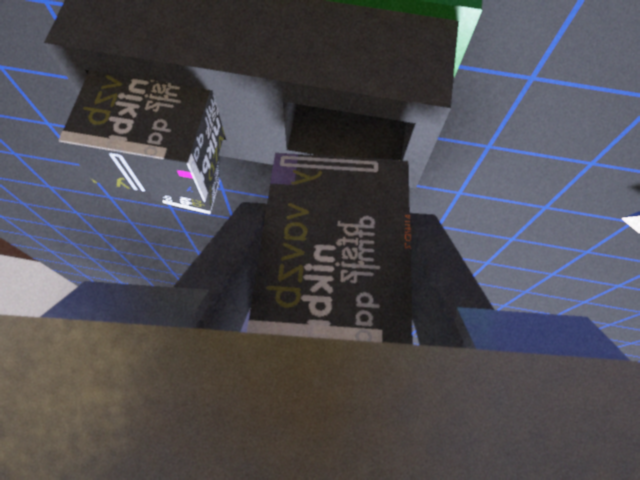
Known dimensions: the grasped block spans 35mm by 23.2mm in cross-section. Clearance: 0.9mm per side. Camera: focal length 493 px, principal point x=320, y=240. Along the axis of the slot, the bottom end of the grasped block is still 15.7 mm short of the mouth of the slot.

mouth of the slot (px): x=345, y=137
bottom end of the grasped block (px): x=339, y=183
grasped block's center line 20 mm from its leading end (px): x=335, y=244
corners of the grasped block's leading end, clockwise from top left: x=275, y=151, x=408, y=160, x=396, y=210, x=280, y=203
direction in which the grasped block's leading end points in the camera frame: [0.07, -0.86, 0.51]
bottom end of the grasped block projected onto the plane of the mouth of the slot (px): x=348, y=136
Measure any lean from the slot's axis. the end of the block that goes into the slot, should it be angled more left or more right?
right
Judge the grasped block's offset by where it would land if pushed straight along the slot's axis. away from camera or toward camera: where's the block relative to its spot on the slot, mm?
toward camera, 1.0 mm
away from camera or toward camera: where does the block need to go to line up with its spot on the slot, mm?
away from camera, 1.0 mm
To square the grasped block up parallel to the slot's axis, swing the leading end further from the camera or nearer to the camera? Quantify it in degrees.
10° nearer
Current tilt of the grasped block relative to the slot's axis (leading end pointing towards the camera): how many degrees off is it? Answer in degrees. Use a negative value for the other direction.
-10
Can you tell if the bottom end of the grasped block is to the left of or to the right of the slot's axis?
right
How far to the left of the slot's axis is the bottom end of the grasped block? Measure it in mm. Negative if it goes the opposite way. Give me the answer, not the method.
-0.7
